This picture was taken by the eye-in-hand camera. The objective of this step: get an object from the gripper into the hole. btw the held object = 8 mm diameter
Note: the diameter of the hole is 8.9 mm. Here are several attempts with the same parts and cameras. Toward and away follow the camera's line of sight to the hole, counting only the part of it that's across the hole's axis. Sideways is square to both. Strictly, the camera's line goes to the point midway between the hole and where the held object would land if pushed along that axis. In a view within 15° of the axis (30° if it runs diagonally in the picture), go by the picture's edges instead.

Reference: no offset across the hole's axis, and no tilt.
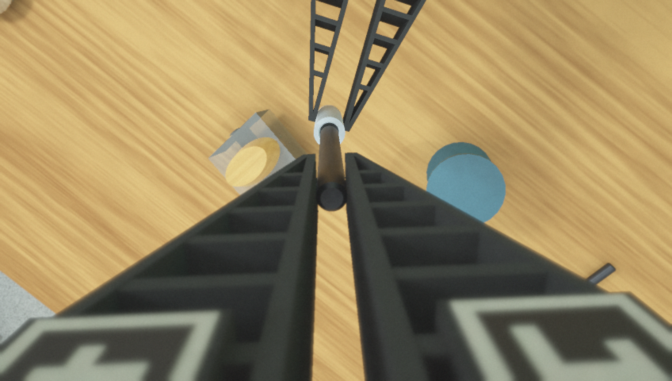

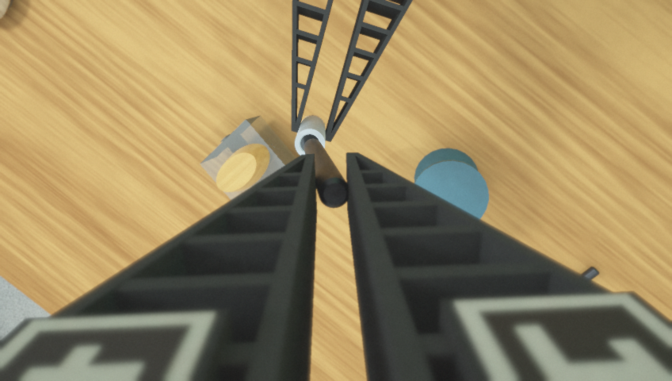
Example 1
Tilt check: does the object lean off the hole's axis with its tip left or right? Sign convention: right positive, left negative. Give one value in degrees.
-6

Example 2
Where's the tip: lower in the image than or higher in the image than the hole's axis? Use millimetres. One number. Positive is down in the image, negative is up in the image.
-0.6

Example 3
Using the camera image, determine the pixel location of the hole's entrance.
(309,143)

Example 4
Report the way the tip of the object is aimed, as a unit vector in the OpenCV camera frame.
[-0.14, -0.24, 0.96]

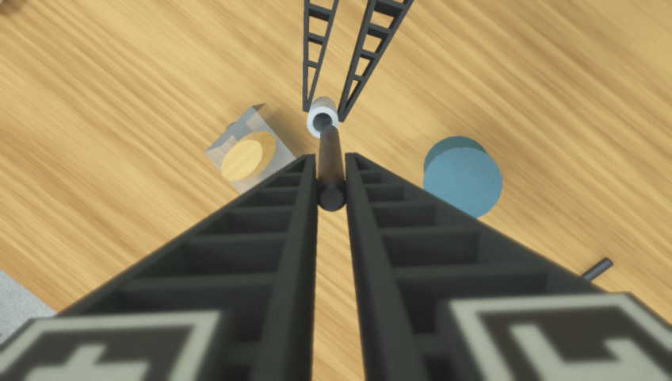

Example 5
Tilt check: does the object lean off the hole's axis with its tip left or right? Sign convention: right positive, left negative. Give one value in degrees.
0

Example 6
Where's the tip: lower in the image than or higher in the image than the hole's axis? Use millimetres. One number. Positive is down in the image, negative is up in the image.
+4.0

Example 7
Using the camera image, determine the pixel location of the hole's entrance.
(322,122)

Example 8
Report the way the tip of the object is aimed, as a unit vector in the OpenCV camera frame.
[-0.04, -0.33, 0.94]

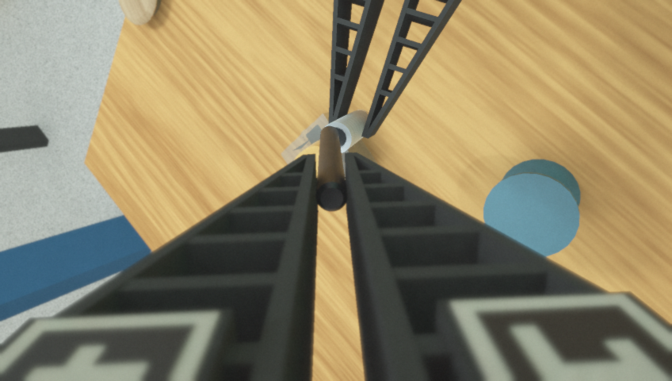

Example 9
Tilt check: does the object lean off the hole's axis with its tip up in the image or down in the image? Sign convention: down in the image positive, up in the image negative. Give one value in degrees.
-11

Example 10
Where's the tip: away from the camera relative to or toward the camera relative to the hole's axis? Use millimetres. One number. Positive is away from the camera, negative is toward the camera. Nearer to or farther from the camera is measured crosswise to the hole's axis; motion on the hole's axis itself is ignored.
+1.4

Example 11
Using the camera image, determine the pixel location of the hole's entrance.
(336,138)

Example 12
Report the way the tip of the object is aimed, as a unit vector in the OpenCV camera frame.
[-0.04, -0.32, 0.95]

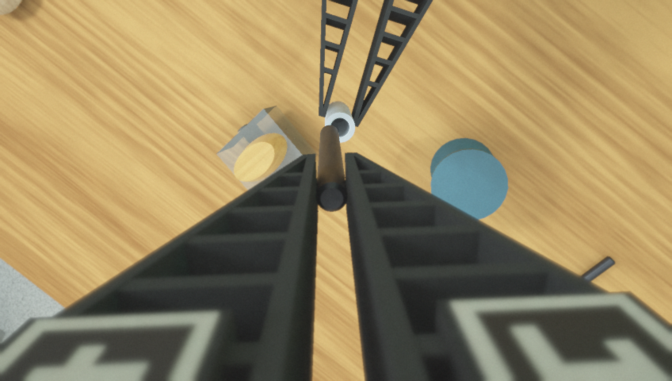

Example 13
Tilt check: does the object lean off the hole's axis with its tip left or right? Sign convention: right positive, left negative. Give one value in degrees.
0

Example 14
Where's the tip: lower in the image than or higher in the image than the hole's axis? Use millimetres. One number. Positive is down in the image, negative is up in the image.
+0.5

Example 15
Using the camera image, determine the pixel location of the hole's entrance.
(339,127)

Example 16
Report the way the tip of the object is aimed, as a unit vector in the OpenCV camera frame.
[-0.04, -0.33, 0.94]

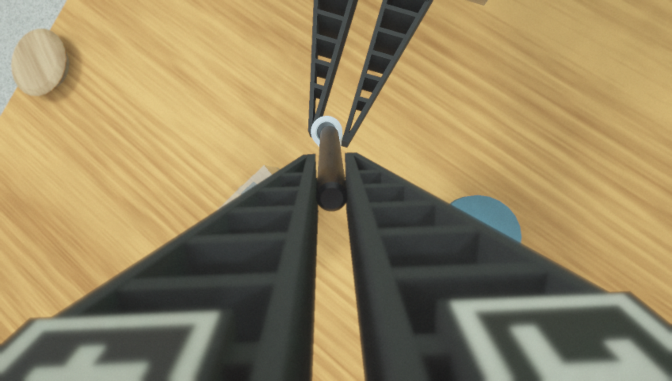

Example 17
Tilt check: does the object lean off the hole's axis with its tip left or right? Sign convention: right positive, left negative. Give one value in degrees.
-3

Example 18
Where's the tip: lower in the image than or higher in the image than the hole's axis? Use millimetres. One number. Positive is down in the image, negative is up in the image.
+1.7

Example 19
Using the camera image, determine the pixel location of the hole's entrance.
(326,131)

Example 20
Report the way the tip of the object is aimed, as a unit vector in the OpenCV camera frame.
[-0.04, -0.32, 0.95]
